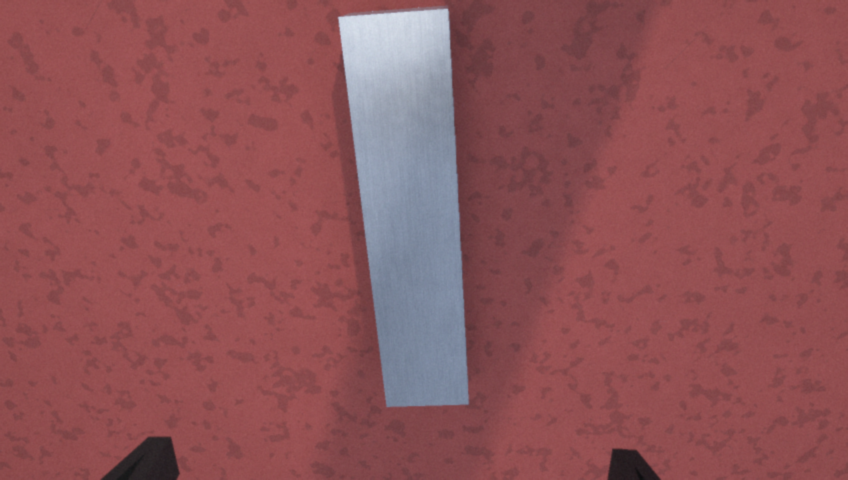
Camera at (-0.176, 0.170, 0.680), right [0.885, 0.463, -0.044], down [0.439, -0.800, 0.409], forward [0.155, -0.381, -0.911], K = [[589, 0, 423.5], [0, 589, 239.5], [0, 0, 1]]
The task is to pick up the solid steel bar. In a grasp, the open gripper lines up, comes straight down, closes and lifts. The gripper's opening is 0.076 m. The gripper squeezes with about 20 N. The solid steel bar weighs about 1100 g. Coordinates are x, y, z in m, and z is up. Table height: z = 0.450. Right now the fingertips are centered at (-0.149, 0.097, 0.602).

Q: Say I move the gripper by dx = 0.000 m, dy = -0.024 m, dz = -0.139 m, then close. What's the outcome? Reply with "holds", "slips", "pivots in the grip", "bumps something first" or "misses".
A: holds
